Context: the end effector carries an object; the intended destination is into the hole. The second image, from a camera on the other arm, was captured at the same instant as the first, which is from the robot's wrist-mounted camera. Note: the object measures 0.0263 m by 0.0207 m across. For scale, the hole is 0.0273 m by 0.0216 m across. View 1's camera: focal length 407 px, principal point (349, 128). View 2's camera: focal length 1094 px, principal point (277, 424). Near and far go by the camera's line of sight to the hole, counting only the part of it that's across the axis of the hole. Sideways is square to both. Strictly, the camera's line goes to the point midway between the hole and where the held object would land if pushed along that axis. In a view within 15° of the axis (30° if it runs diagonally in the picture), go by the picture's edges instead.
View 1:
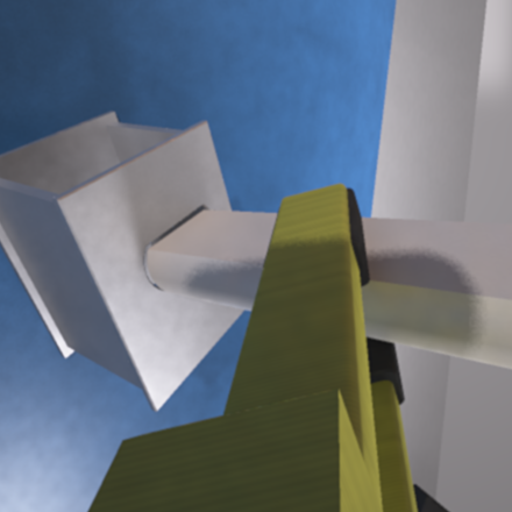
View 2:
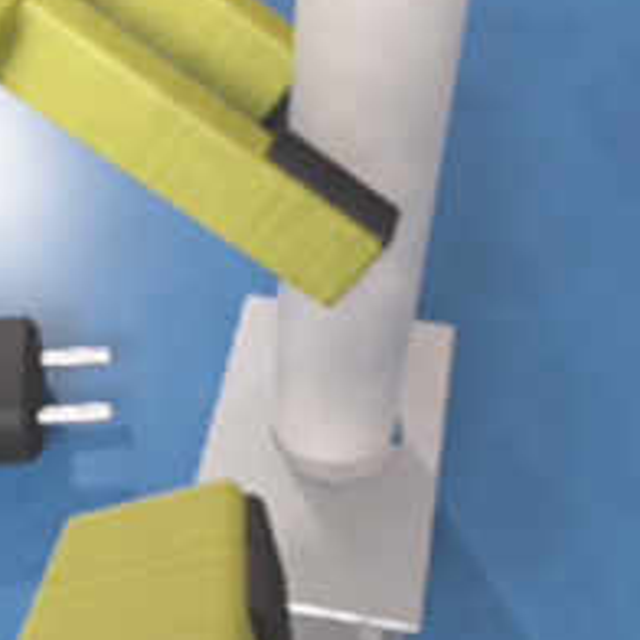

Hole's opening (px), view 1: (183, 245)
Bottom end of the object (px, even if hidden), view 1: (184, 248)
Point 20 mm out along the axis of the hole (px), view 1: (231, 259)
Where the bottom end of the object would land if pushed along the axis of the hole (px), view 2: (331, 426)
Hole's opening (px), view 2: (336, 426)
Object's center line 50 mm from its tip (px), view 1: (311, 264)
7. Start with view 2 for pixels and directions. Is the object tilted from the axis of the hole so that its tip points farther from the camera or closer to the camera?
Closer
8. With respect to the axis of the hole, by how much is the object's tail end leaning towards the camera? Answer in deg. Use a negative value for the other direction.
-10
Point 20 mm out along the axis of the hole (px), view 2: (344, 367)
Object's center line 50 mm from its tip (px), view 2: (355, 221)
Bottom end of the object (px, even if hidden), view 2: (332, 422)
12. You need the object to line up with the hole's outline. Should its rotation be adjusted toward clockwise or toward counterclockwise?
It should be adjusted toward counterclockwise.
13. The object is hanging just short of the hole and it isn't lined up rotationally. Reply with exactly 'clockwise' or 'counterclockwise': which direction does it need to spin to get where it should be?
counterclockwise
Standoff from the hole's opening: 1.4 mm
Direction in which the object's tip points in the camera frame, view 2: [-0.05, 0.72, 0.69]
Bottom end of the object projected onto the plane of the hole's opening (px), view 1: (181, 247)
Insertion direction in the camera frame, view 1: [-0.89, -0.08, 0.46]
